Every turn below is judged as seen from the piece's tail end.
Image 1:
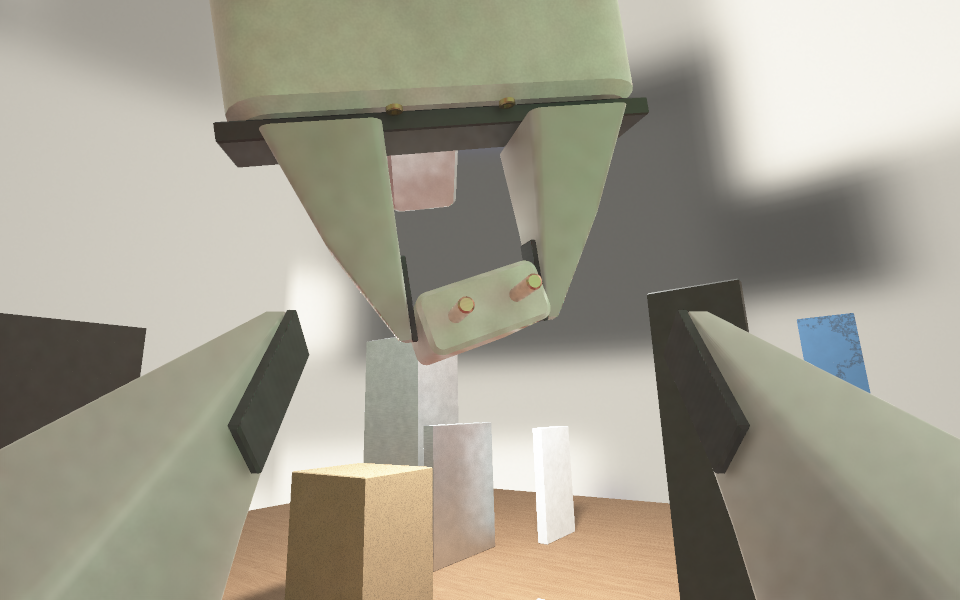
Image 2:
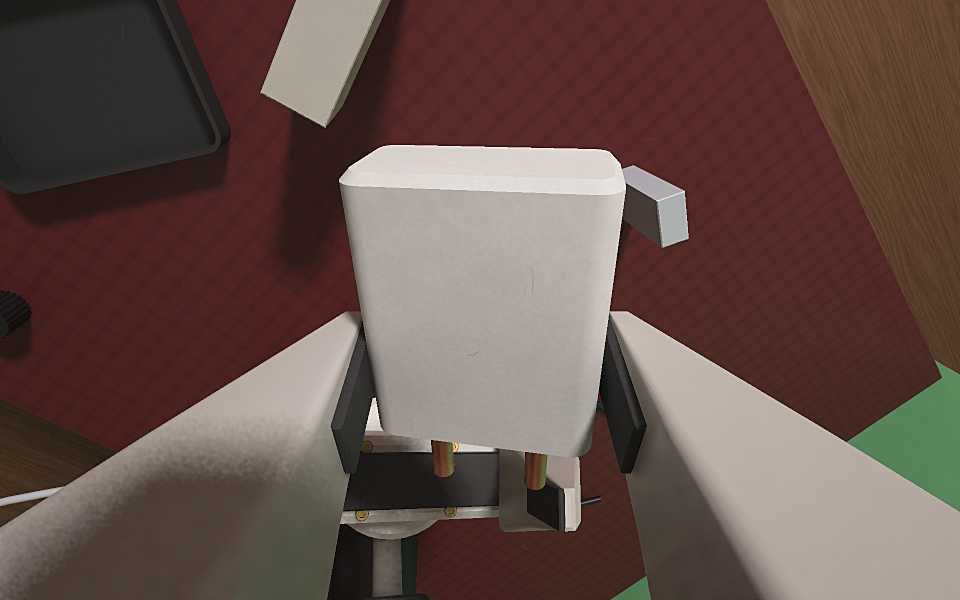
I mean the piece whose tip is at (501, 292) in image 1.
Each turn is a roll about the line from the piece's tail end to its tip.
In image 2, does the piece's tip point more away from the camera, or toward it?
away

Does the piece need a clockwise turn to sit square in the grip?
no
